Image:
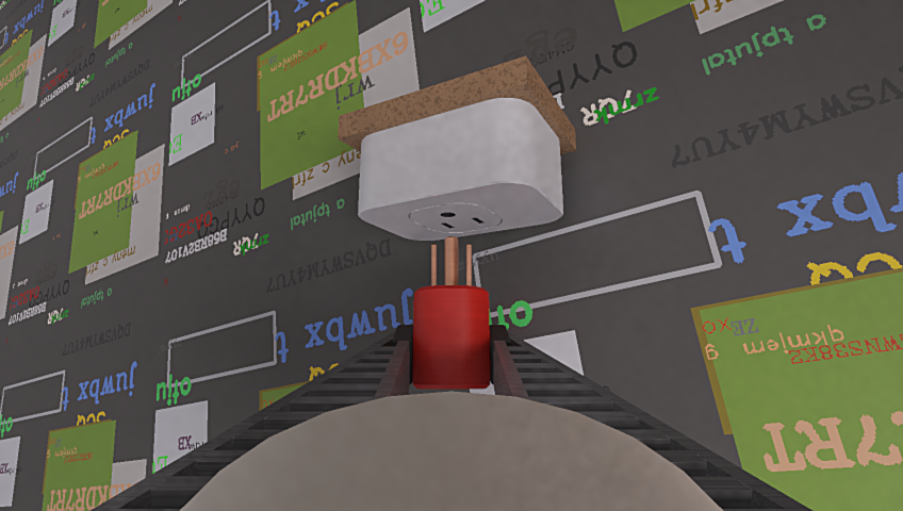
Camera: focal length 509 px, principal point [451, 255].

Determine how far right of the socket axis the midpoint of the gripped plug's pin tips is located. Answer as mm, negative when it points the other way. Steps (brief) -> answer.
Tip at [451, 242], socket at [455, 219]
Gap along the axis ≈ 7.9 mm
Pushed straight in, it lands at [451, 221]
Its miss has a component of 4.5 px left
Scale that way ≈ 2.75 px/mm
Offset = 4.5 / 2.75 = 1.6 mm
So: -1.6

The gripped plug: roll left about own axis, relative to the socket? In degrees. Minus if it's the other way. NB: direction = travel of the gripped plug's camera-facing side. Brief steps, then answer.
Across its tip, its midline runs from [431, 242] to [471, 242]
Matched to the socket, that would run from [434, 244] to [468, 239]
So it's rolled about 29° right
So: -29

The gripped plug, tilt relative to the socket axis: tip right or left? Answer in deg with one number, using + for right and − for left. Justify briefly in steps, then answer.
Tip at [451, 242]
50 mm back along its center line: [451, 384]
If it were straight, that would be at [451, 384]
The difference has a component of 0.0 px right
At about 2.96 px/mm, that's 0.0 / 2.96 = 0.0 mm
Its back end leans asin(0.0 / 50) = 0° that way
So: 0

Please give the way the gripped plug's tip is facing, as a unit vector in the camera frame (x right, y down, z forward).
[0.00, -0.97, 0.24]
